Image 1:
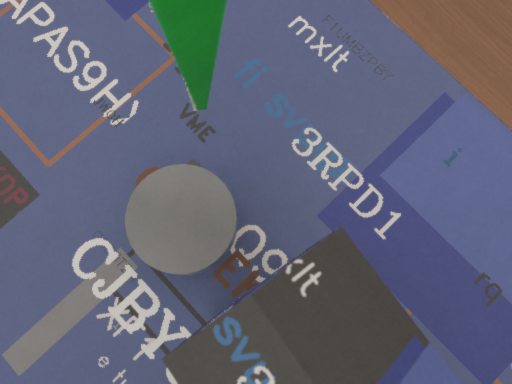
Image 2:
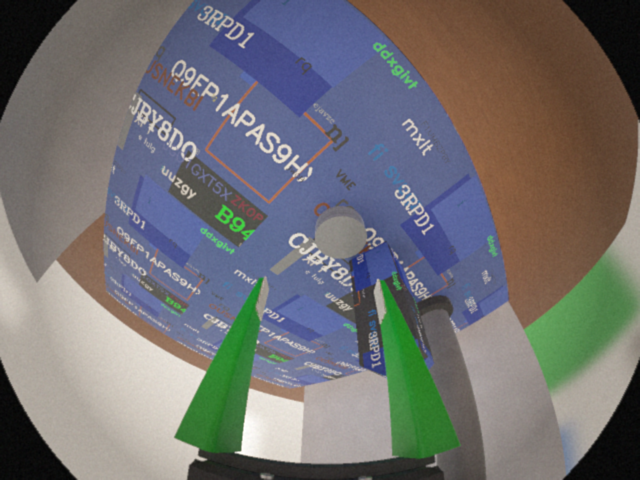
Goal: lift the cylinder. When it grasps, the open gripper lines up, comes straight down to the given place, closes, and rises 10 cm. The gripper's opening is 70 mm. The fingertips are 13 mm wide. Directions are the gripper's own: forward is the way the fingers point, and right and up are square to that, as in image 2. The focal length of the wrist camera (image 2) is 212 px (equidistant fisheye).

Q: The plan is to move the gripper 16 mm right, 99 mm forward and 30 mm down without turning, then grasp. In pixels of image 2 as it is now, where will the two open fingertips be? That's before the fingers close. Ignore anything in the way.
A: (305, 234) and (369, 235)

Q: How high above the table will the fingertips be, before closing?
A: 12 mm

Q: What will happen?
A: It's held firmly, and lifts cleanly.

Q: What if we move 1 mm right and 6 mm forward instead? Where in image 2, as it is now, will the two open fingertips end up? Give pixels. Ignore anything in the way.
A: (271, 276) and (376, 279)

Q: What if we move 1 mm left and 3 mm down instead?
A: (267, 286) and (373, 288)

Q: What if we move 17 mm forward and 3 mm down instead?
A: (273, 268) and (370, 271)
